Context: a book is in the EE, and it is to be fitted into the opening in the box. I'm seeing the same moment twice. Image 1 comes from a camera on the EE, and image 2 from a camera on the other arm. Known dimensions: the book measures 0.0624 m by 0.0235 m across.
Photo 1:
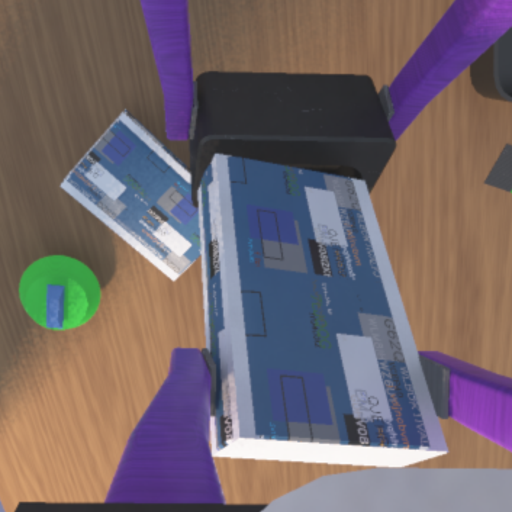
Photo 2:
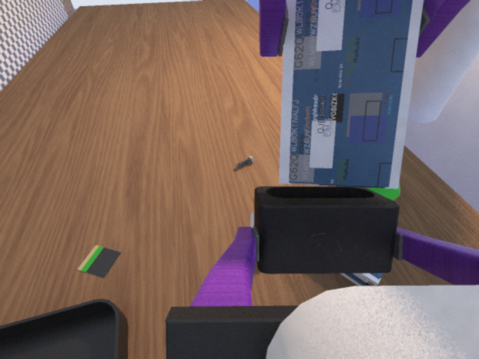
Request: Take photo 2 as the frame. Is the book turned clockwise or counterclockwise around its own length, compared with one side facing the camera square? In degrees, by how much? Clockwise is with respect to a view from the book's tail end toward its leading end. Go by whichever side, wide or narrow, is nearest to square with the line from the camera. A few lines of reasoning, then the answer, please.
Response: Across its leading end, its midline runs from (280, 179) to (391, 184)
Square to the camera, that would run from (281, 177) to (394, 186)
So it's rolled about 9° counterclockwise
So: counterclockwise, 9 degrees
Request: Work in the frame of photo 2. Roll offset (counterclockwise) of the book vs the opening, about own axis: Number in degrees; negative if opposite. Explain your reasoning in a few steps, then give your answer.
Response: Across its leading end, its midline runs from (280, 179) to (391, 184)
Matched to the opening, that would run from (281, 181) to (386, 181)
So it's rolled about 13° clockwise
So: -13
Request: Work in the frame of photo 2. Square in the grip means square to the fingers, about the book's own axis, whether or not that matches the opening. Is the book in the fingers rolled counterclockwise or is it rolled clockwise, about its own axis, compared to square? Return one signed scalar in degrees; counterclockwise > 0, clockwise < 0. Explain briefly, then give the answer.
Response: Across its leading end, its midline runs from (280, 179) to (391, 184)
Square in the fingers, that would run from (281, 181) to (386, 181)
So it's rolled about 13° clockwise
So: -13
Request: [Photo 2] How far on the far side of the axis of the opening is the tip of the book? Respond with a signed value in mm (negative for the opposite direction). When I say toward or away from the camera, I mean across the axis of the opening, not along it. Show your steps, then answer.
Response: Photo 2: leading end at (333, 181), opening at (318, 192)
Photo 1: leading end at (278, 185), opening at (281, 187)
Let g be the gap along the axis, d the offset away from photo 2's camera, and s the offset to the right in photo 2
s ≈ 8.3 mm
In photo 2 it looks 6.7 mm out along the axis: 0.97 g + 0.25 d - 0.01 s = 6.7
In photo 1 it looks -0.8 mm across the axis (right is positive): -0.63 d - 0.78 s = -0.8
Solving: g = 9.3 mm, d = -9.0 mm
So: -9.0
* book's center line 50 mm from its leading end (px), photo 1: (298, 297)
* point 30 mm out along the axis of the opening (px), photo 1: (291, 245)
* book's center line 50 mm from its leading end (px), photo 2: (341, 91)
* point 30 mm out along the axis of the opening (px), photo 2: (321, 144)
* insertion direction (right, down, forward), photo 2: [0.00, 0.98, 0.21]
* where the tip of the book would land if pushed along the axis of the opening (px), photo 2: (332, 197)
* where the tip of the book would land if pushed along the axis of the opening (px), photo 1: (275, 168)
